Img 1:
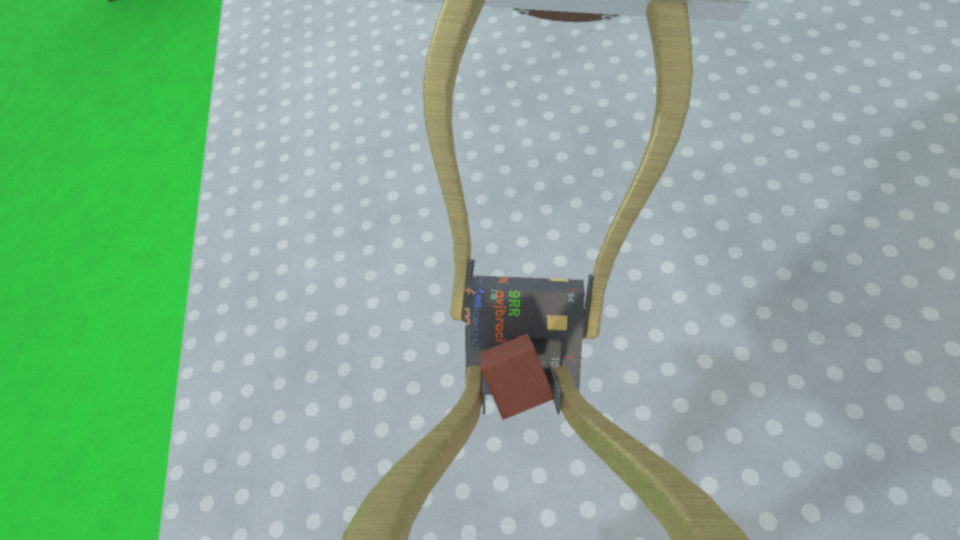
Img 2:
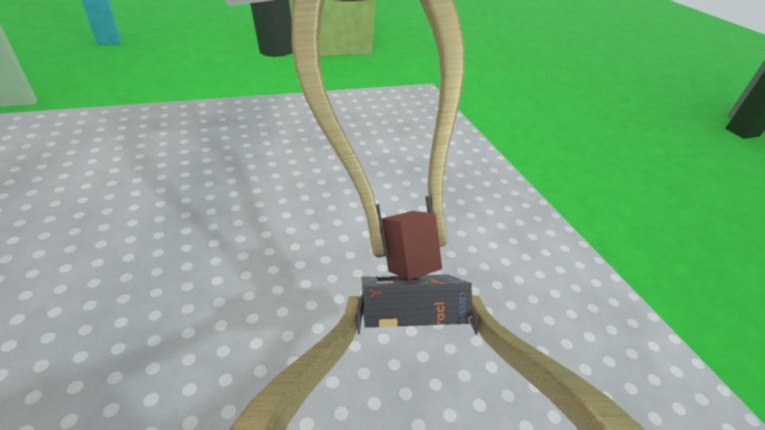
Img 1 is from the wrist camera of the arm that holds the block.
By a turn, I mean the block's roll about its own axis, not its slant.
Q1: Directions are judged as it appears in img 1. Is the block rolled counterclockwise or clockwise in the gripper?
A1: Counterclockwise
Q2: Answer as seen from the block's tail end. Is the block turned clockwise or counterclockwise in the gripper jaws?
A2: Counterclockwise
